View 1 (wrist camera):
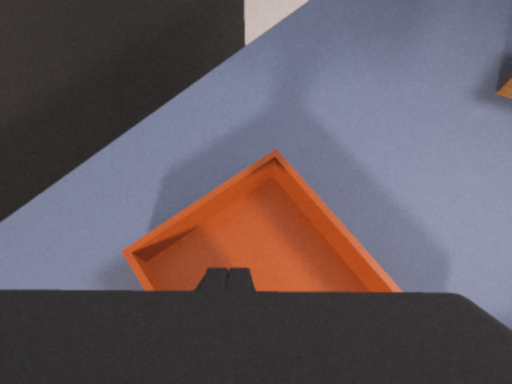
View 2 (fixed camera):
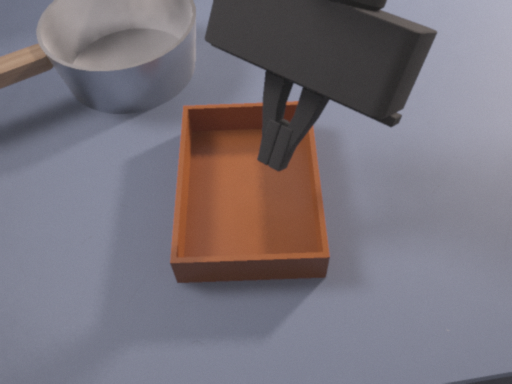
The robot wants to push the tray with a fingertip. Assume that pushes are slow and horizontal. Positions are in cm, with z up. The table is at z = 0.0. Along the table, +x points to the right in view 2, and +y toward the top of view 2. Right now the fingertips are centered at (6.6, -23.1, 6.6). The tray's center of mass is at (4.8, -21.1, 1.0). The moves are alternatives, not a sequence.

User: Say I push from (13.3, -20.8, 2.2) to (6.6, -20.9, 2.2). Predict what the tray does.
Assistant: It slides along with almost no turn.

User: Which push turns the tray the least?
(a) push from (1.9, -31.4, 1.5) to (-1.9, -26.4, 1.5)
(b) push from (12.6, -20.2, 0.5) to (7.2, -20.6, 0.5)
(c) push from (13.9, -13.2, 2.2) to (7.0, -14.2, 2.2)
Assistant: (b)

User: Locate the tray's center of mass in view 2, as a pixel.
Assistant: (249, 189)

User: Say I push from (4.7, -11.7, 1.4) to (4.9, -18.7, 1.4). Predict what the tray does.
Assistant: It slides along with almost no turn.

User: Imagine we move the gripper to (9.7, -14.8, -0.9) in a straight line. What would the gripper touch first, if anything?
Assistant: The tray

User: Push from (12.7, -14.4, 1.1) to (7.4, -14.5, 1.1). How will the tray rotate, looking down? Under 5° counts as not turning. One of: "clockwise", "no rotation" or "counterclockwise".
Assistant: counterclockwise

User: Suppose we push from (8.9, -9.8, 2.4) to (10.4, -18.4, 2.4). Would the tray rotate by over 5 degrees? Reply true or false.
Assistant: true
